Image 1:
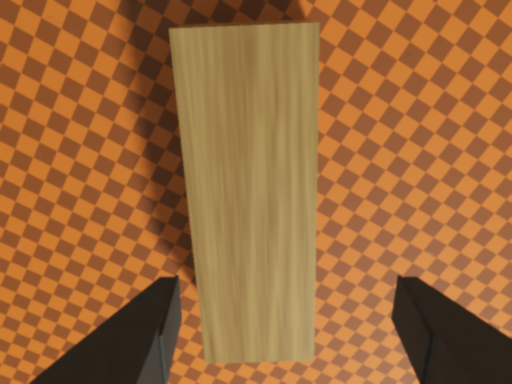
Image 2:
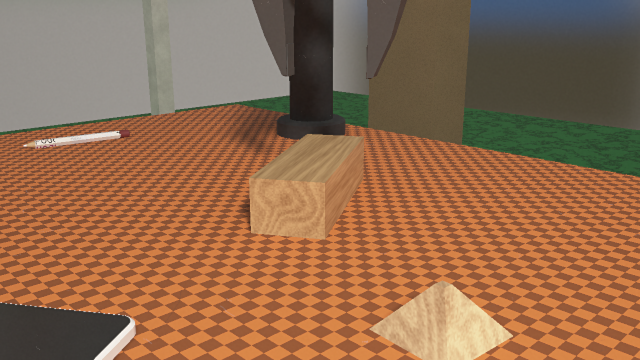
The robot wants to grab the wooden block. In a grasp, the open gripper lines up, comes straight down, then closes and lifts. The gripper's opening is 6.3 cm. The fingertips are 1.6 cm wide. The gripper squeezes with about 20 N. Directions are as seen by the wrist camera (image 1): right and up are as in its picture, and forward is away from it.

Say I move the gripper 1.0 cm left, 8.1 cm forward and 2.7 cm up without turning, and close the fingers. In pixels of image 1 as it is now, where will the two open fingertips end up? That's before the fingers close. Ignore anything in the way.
(187, 200) and (319, 200)

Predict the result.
It's held firmly, and lifts cleanly.

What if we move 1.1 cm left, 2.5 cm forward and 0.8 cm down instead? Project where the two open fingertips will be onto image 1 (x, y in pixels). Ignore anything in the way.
(162, 304) and (341, 304)

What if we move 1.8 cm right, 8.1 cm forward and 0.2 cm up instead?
(247, 252) and (378, 252)

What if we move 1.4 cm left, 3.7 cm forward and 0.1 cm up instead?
(161, 270) and (327, 270)

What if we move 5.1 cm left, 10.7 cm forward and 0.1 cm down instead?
(119, 251) and (236, 251)
